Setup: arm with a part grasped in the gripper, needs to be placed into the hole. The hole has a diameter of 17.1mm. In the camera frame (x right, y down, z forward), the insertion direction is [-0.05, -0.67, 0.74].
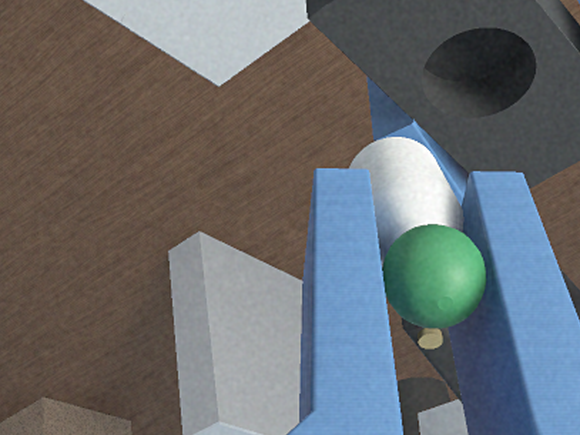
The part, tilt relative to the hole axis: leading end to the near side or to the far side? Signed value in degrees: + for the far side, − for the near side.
19

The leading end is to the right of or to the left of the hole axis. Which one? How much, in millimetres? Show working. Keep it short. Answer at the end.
Leading end at (392, 179), hole at (478, 74)
Gap along the axis ≈ 11.4 mm
Pushed straight in, it lands at (384, 127)
Its miss has a component of 104.0 px left
Scale that way ≈ 6.61 px/mm
Offset = 104.0 / 6.61 = 15.7 mm
Final answer: 15.7 mm left

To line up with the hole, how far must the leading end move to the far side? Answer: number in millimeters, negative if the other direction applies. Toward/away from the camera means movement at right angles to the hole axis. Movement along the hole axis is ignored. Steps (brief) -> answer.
Leading end at (392, 179), hole at (478, 74)
Gap along the axis ≈ 11.4 mm
Pushed straight in, it lands at (384, 127)
Its miss has a component of 31.6 px to the far side
Scale that way ≈ 4.96 px/mm
Offset = 31.6 / 4.96 = 6.4 mm
Final answer: -6.4

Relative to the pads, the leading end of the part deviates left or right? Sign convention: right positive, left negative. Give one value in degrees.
-2
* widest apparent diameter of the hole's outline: 116 px
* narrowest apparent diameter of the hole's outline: 87 px
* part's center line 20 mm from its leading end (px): (419, 243)
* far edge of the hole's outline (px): (485, 116)
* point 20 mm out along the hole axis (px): (505, 167)
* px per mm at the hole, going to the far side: 5.2
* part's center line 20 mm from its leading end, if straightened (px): (408, 286)
